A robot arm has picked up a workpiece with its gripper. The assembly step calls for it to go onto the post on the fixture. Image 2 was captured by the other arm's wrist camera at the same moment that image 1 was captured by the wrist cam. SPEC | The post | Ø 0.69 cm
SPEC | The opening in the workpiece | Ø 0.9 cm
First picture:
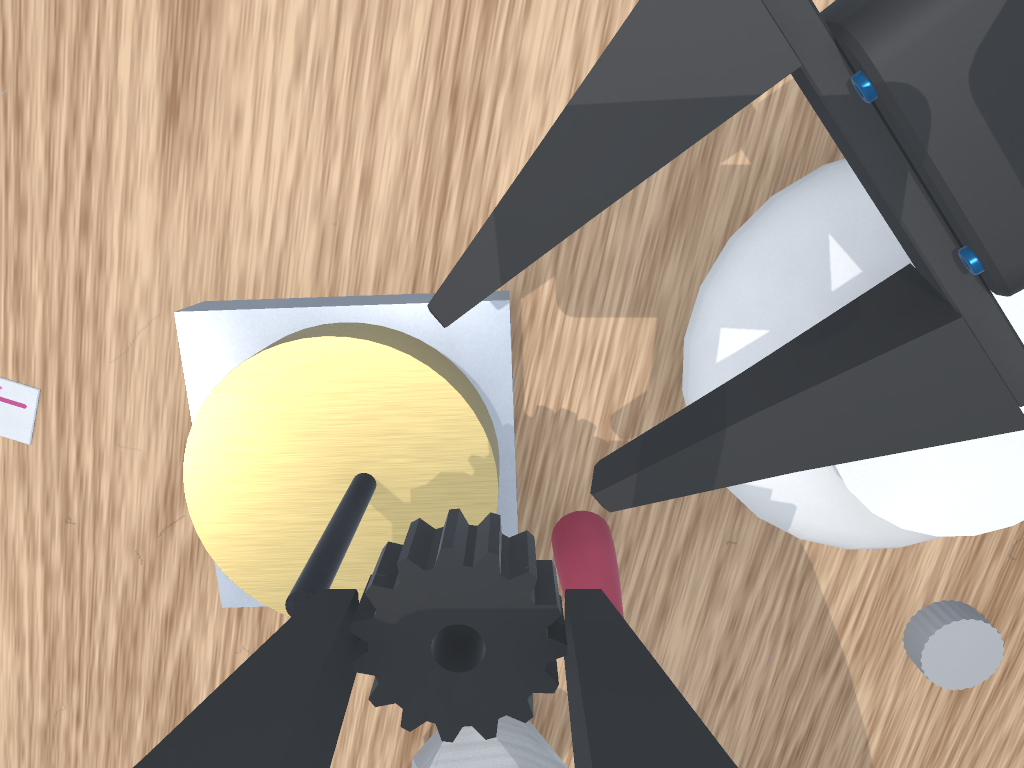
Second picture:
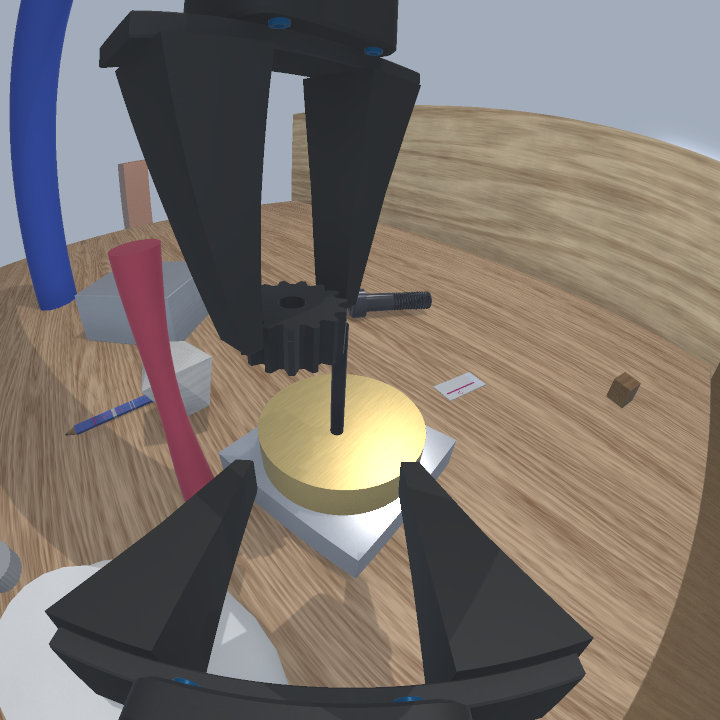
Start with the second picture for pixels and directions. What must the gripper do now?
Shift the workpiece 18 mm to the right and 28 mm further from the camera. Then guide it straight on.
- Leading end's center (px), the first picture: (464, 598)
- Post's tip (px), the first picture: (302, 606)
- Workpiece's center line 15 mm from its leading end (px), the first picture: (458, 645)
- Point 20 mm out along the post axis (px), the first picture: (269, 672)
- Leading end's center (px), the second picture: (292, 344)
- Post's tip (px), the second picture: (340, 324)
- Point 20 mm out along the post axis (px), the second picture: (342, 280)
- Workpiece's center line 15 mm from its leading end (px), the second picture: (292, 304)
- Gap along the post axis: 7 mm
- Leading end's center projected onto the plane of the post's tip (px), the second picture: (292, 361)
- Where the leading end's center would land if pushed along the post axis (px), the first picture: (467, 578)
